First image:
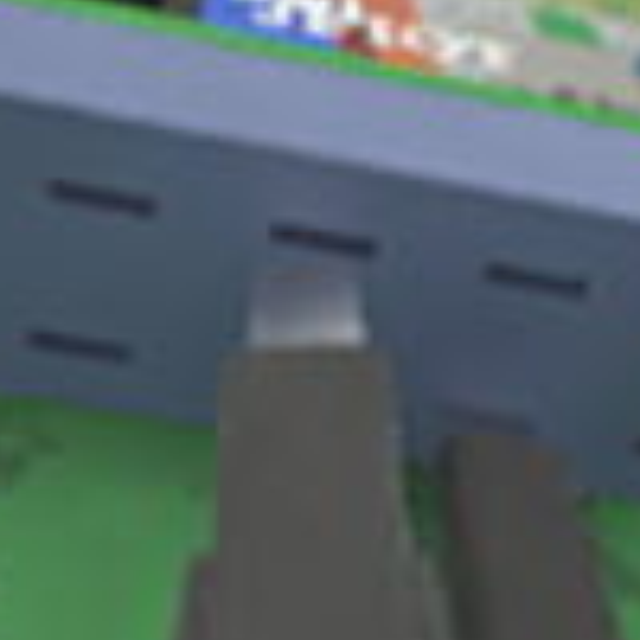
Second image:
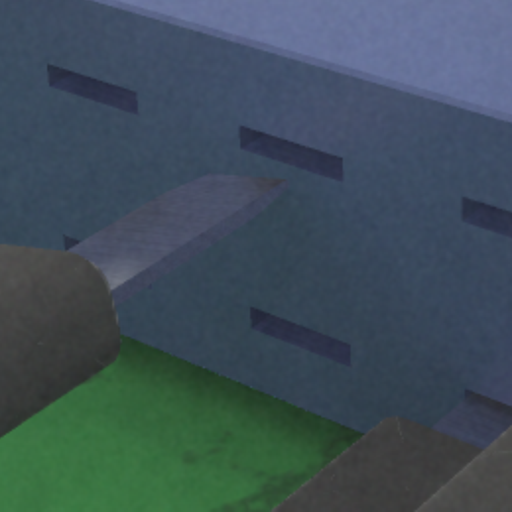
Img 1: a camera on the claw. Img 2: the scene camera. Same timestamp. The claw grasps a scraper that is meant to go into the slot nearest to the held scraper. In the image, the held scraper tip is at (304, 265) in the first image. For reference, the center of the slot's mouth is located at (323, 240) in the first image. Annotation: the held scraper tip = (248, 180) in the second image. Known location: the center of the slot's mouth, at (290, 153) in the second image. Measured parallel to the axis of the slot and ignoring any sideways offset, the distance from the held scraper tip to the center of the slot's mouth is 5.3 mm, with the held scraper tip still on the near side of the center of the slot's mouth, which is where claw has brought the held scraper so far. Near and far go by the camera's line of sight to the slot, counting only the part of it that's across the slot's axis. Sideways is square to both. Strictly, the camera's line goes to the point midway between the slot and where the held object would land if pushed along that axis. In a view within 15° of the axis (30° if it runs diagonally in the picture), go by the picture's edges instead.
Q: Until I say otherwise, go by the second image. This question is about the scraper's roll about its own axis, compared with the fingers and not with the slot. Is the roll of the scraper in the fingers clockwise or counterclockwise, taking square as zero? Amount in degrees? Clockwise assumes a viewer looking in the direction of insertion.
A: 0.0°

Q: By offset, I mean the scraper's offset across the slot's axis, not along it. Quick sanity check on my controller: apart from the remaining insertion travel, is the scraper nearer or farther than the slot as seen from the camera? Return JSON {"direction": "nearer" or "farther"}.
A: {"direction": "farther"}

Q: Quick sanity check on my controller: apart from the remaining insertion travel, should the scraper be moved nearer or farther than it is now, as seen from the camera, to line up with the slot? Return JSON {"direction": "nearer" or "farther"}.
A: {"direction": "nearer"}

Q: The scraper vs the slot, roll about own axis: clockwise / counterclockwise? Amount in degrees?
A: counterclockwise, 13.0°

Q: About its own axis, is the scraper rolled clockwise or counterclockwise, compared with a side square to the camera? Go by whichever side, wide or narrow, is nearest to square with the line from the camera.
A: clockwise
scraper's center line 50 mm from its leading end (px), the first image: (307, 455)
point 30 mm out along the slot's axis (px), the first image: (327, 338)
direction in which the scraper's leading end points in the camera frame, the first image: [-0.02, -0.53, 0.85]
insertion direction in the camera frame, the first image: [-0.02, -0.53, 0.85]
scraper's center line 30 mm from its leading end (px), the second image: (79, 284)
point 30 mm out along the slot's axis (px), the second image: (126, 254)
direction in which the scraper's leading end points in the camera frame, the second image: [0.60, -0.30, 0.74]
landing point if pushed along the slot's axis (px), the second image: (275, 163)
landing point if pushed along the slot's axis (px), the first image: (303, 250)

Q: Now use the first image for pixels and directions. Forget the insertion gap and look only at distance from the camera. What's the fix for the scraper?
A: Move it toward the camera.
